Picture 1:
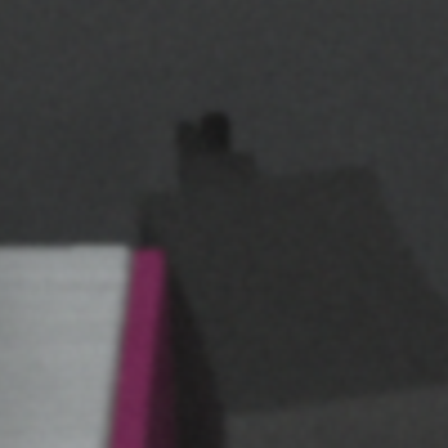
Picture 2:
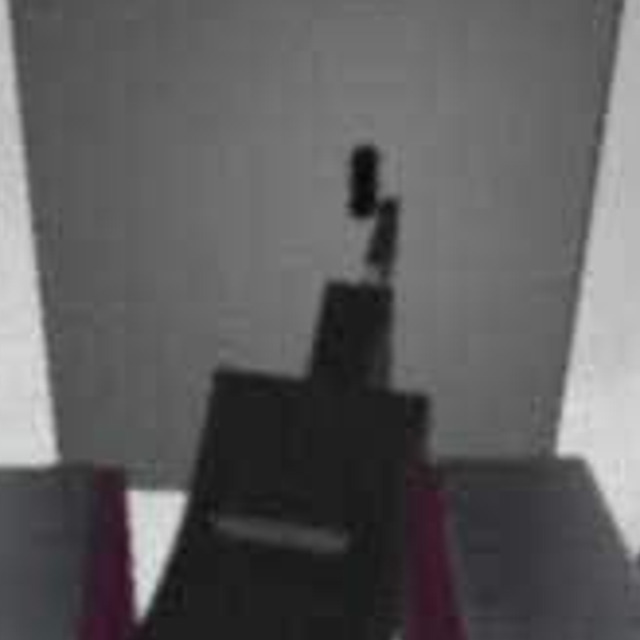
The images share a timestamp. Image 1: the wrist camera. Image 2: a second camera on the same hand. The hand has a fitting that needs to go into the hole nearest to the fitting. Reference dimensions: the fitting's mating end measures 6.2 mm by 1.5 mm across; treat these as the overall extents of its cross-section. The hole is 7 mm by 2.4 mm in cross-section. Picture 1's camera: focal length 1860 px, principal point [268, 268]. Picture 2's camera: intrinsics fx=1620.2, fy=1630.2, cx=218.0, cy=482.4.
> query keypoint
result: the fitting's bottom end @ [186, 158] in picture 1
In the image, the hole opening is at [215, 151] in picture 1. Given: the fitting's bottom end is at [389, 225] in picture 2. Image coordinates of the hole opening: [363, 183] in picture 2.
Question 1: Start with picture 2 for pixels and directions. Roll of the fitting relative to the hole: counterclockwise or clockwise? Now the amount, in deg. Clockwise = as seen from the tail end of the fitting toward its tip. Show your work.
Across its tip, its midline runs from [380, 224] to [399, 226]
Matched to the hole, that would run from [380, 223] to [399, 226]
So it's rolled about 1° counterclockwise
=> counterclockwise, 1°
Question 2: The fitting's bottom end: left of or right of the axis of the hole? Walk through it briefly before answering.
Tip at [389, 225], hole at [363, 183]
Gap along the axis ≈ 3.6 mm
Pushed straight in, it lands at [390, 201]
Its miss has a component of 27.7 px right
Scale that way ≈ 12.37 px/mm
Offset = 27.7 / 12.37 = 2.2 mm
=> right
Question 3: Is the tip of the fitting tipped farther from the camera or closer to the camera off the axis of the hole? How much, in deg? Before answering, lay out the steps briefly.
If it were straight, the fitting would be seen about 32° from end-on
It's seen about 40° from end-on
Its tail end leans 40 - 32 = 8° farther from the camera, so its tip points closer to the camera
=> closer, 8°
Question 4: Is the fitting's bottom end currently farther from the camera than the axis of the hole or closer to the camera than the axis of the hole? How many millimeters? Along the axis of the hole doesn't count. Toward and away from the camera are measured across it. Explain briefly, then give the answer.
Picture 2: tip at [389, 225], hole at [363, 183]
Picture 1: tip at [186, 158], hole at [215, 151]
Let g be the gap along the axis, d the offset away from picture 2's camera, and s the offset to the right in picture 2
s ≈ 2.2 mm
In picture 2 it looks 3.2 mm out along the axis: 0.51 g + 0.86 d - 0.01 s = 3.2
In picture 1 it looks 0.3 mm out along the axis: 0.48 g - 0.88 d - 0.04 s = 0.3
Solving: g = 3.7 mm, d = 1.6 mm
=> farther, 1.6 mm
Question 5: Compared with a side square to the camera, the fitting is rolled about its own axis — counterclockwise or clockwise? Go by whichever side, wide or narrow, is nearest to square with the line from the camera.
counterclockwise
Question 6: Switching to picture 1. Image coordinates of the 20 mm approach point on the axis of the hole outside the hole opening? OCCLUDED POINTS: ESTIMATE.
[228, 293]
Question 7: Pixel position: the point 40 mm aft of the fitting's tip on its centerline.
[311, 411]
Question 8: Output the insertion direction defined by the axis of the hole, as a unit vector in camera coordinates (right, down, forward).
[-0.07, -0.53, 0.84]
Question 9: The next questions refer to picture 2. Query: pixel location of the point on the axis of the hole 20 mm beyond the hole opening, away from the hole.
[355, 327]
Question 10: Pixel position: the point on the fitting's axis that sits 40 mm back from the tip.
[282, 620]
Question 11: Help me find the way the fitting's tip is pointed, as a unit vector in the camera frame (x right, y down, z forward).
[0.24, -0.73, 0.64]
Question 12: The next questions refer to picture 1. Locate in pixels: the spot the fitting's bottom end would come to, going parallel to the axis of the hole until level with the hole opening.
[185, 135]
